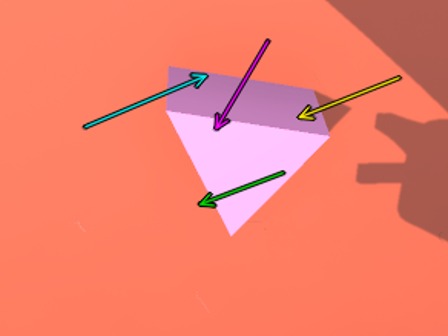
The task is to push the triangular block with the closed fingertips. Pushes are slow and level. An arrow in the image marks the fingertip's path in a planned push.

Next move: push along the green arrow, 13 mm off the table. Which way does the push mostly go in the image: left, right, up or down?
left

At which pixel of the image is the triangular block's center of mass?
[239, 138]

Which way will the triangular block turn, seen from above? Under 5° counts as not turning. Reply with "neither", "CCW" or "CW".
CW
